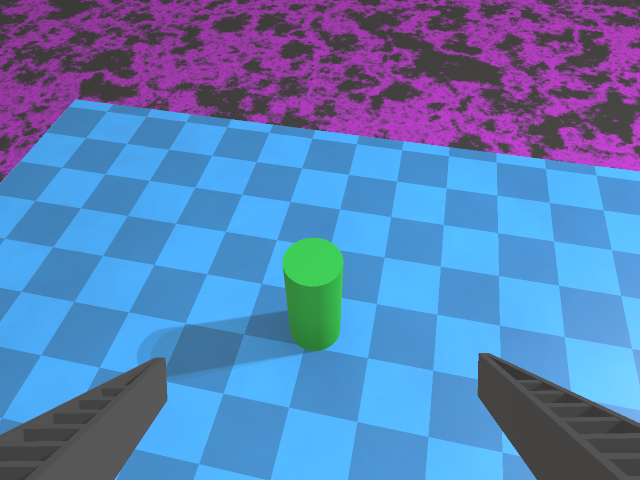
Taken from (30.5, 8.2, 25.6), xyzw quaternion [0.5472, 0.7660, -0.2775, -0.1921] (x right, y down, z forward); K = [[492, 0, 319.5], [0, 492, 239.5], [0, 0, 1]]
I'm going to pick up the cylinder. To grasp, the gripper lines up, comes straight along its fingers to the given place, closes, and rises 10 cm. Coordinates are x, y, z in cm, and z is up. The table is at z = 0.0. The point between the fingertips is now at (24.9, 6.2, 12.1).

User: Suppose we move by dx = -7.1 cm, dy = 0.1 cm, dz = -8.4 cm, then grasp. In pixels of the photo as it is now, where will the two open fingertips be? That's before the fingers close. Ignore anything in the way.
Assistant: (281, 323) and (459, 320)

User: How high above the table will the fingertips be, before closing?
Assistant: 3.7 cm

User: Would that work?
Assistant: No
